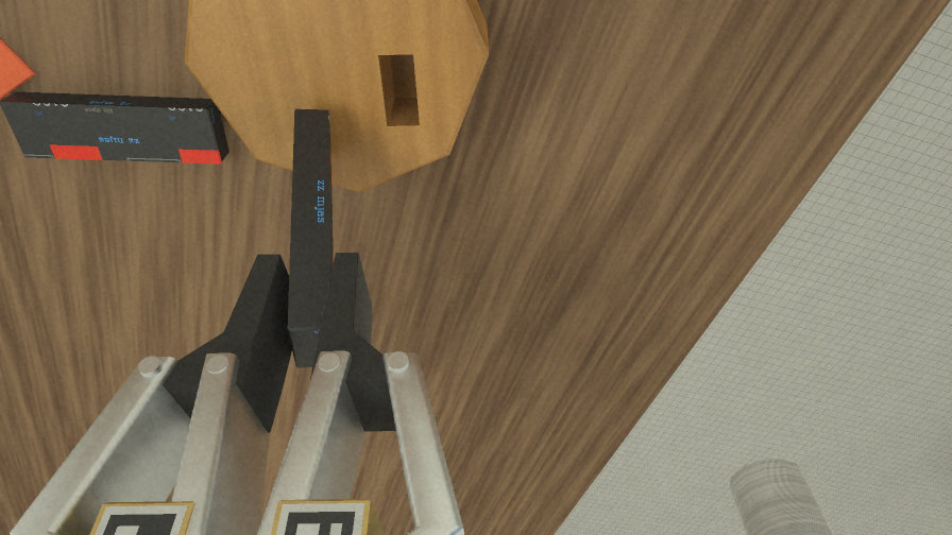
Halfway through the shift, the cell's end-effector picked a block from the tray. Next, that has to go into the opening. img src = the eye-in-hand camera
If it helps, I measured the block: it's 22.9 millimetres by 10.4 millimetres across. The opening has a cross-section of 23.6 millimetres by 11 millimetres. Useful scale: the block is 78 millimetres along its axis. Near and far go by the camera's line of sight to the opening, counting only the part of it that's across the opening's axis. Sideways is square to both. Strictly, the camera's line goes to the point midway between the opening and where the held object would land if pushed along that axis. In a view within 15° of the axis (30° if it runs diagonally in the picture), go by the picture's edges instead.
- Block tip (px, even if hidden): [314, 135]
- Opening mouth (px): [399, 91]
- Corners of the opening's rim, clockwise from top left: [378, 55], [413, 54], [419, 125], [387, 126]
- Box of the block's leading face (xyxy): [296, 109, 329, 158]
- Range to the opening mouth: 19.9 cm
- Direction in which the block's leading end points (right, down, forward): [-0.14, -0.84, 0.53]
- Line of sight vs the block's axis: 44.1 degrees
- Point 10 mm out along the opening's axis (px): [396, 103]
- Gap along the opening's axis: 6 mm
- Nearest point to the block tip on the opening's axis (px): [397, 98]
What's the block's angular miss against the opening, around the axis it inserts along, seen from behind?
9.7 degrees clockwise
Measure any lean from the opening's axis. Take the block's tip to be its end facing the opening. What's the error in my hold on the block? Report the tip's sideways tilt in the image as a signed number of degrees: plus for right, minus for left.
-16.6°
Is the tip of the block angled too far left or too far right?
Too far left
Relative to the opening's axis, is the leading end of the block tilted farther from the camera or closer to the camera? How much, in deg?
Closer, 14.5 degrees
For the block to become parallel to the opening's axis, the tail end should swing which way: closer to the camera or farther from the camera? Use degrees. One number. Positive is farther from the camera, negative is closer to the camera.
-14.5
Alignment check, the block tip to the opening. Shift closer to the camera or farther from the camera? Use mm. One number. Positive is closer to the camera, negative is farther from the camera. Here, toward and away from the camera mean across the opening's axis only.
24
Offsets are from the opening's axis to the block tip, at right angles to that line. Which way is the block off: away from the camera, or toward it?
away
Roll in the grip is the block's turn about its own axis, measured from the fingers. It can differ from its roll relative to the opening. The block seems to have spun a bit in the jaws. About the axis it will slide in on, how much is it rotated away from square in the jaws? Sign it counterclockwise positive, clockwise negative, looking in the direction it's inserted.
-11.1°
